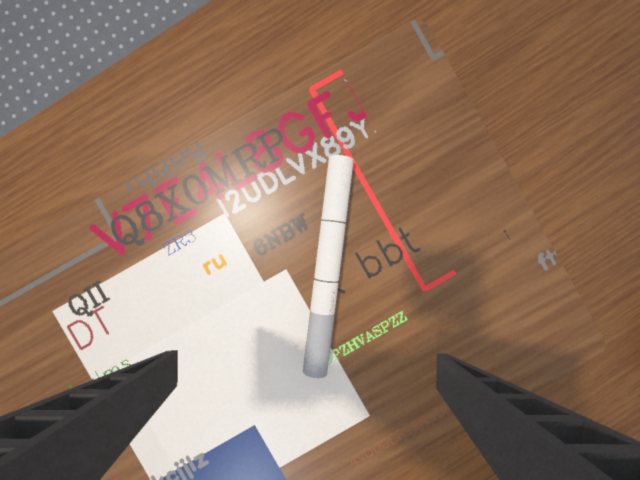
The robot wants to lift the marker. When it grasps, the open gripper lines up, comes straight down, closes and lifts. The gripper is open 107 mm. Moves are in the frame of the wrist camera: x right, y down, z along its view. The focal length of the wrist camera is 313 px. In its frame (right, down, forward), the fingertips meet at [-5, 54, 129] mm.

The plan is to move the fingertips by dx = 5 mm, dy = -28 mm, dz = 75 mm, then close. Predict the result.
It's held firmly, and lifts cleanly.
